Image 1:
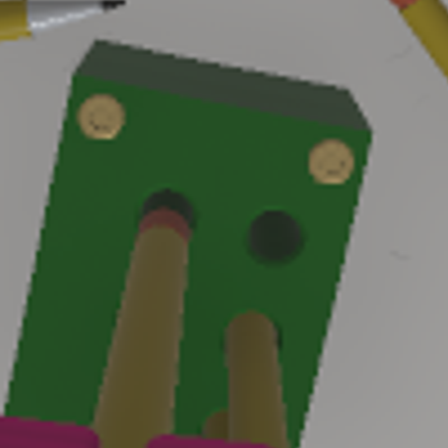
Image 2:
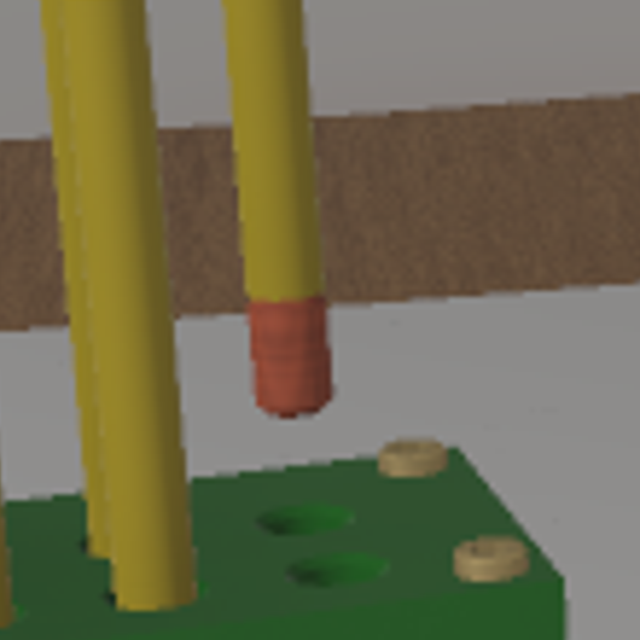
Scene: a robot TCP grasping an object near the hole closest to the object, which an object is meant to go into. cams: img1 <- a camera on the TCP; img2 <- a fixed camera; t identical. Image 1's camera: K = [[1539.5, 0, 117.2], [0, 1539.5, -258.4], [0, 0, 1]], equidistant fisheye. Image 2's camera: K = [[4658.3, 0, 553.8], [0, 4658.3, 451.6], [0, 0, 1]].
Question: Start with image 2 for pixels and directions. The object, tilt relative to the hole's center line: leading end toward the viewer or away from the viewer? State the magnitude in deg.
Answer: 0°

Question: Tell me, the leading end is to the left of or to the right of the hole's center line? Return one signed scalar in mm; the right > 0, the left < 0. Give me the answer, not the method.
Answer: 0.0

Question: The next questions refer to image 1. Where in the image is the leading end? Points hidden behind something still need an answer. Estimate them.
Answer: (164, 232)

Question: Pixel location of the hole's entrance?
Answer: (166, 215)

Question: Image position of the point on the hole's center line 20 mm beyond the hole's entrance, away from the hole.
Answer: (161, 248)

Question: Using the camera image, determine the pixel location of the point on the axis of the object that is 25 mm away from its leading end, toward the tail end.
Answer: (156, 277)

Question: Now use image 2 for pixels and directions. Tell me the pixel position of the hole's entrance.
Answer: (303, 519)

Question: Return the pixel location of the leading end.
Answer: (295, 409)

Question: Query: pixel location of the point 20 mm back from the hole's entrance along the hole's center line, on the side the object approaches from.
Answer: (287, 315)

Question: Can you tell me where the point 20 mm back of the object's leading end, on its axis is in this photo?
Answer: (278, 202)

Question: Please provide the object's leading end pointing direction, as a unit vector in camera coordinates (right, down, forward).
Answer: [0.06, 0.96, 0.28]

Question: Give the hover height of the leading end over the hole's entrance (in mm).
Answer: 10.8

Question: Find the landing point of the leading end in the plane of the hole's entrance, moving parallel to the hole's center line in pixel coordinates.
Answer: (304, 519)

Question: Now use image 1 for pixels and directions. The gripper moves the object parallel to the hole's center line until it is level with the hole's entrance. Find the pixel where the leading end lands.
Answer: (166, 215)

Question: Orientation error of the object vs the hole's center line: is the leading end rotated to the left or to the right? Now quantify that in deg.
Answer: 0°
